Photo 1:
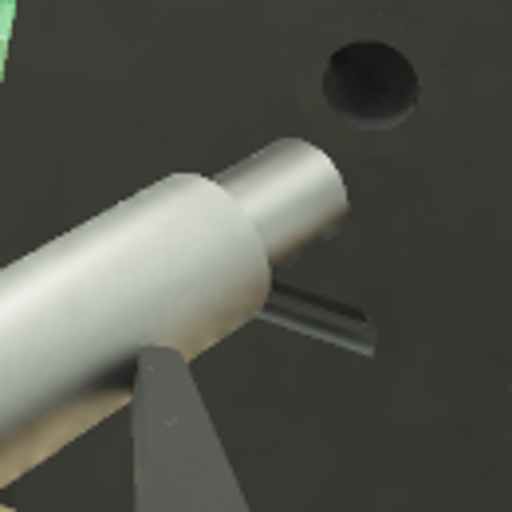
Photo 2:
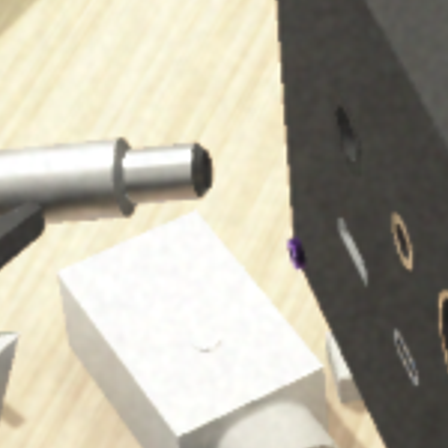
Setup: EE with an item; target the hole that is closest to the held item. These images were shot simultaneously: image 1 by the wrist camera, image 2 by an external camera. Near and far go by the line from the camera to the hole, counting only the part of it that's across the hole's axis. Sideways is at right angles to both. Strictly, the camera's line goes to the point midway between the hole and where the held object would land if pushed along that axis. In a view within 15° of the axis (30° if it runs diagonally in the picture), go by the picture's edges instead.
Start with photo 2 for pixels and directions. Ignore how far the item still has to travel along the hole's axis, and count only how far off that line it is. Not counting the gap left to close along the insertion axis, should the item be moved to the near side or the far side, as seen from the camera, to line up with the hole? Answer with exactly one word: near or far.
near
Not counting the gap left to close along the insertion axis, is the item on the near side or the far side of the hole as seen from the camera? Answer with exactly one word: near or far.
far
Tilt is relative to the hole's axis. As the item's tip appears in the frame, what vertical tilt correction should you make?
Tip tilted up
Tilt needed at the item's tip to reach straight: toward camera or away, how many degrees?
Away, 26°
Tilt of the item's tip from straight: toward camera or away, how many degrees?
Toward, 26°
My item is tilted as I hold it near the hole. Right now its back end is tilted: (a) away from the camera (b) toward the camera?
a
